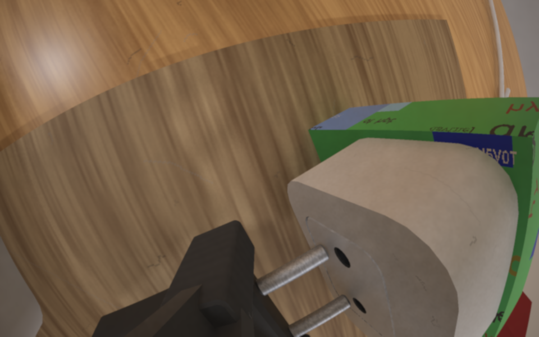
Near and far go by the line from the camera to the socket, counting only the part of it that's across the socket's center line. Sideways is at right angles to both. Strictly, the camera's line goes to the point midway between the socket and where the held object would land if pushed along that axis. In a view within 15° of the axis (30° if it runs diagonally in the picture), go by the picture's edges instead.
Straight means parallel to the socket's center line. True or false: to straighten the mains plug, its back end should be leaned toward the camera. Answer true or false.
true

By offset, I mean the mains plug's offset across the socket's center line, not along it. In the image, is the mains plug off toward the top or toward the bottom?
Top

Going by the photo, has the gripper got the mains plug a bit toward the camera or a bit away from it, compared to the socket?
A bit away from the camera, 3 mm.

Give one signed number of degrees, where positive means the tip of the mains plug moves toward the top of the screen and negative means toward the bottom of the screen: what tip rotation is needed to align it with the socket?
5

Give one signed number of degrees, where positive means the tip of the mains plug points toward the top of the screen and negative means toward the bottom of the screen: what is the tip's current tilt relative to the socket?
-5
